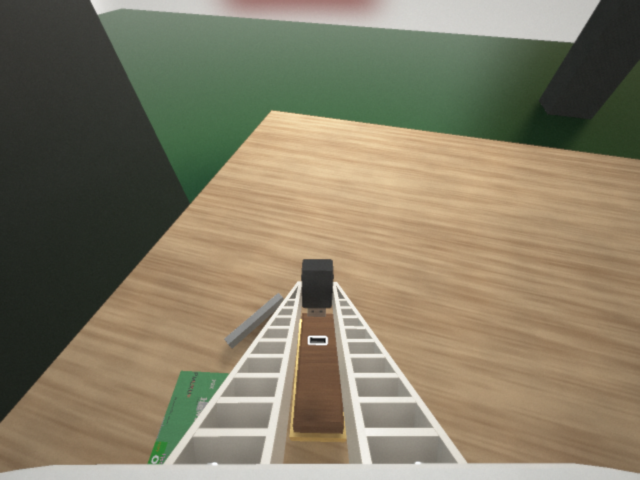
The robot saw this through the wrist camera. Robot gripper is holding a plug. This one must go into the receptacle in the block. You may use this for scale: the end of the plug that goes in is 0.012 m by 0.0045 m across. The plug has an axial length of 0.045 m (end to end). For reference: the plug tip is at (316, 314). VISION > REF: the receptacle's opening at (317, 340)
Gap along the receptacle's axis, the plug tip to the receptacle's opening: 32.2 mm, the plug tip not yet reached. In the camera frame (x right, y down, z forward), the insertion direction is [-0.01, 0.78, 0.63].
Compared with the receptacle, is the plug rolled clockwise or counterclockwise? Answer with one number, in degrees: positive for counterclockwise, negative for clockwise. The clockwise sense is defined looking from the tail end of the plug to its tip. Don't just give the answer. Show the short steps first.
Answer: Across its tip, its midline runs from (307, 314) to (325, 314)
Matched to the receptacle, that would run from (307, 313) to (325, 314)
So it's rolled about 1° counterclockwise
Answer: 1
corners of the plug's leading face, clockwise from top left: (307, 311), (325, 311), (325, 317), (307, 316)
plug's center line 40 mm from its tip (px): (317, 270)
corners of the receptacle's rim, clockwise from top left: (309, 337), (326, 337), (326, 343), (309, 343)
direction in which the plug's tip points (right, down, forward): [-0.02, 0.80, 0.60]
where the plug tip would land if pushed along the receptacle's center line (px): (316, 340)
